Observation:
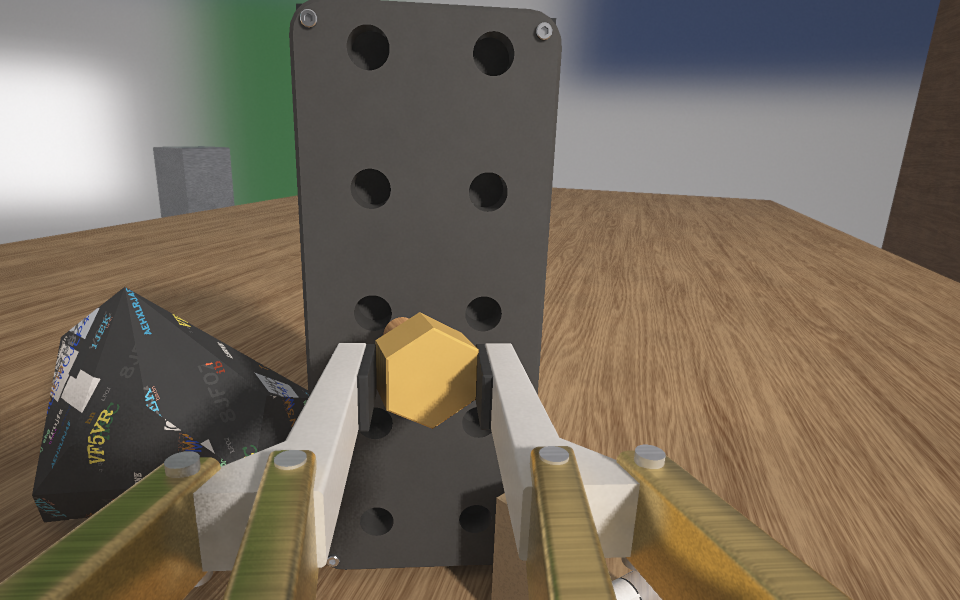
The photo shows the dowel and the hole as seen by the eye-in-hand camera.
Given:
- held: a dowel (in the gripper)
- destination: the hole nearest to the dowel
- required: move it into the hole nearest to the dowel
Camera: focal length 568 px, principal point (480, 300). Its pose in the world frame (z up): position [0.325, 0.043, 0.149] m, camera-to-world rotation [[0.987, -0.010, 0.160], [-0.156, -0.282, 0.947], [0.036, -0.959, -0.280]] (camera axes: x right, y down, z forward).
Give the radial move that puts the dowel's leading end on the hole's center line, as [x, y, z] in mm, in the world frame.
[-8.3, 0.6, 3.7]
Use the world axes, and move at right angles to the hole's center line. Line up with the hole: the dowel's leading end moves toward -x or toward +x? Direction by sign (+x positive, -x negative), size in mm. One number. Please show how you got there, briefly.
Move to the right ≈ -8.9 mm, along [0.98, -0.07, -0.21]
Move away from the viewer ≈ -1.9 mm, along [-0.21, 0.01, -0.98]
x: -8.9 × 0.98 + -1.9 × -0.21 = -8.3 mm
Answer: -8.3
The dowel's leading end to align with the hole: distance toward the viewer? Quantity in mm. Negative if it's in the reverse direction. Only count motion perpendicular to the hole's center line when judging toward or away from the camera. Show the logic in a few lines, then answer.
Tip at (400, 333), hole at (373, 313)
Gap along the axis ≈ 7.0 mm
Pushed straight in, it lands at (401, 325)
Its miss has a component of 5.9 px away from the viewer
Scale that way ≈ 3.19 px/mm
Offset = 5.9 / 3.19 = 1.8 mm
Answer: 1.8
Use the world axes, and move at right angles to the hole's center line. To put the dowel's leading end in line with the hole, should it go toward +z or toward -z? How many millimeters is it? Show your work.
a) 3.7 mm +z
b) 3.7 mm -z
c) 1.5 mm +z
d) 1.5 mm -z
Move to the right ≈ -8.9 mm, along [0.98, -0.07, -0.21]
Move away from the viewer ≈ -1.9 mm, along [-0.21, 0.01, -0.98]
z: -8.9 × -0.21 + -1.9 × -0.98 = 3.7 mm
Answer: a
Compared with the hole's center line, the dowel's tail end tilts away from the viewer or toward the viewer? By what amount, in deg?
toward, 4°
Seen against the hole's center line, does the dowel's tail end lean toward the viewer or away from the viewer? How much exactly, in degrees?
toward, 4°
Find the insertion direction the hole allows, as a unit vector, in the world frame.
[0.07, 1.00, 0.00]
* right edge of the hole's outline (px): (391, 317)
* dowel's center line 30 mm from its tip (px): (427, 371)
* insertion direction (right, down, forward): [-0.09, -0.28, 0.96]
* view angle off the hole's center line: 18°
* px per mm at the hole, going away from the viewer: 3.2
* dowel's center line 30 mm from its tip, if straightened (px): (394, 375)
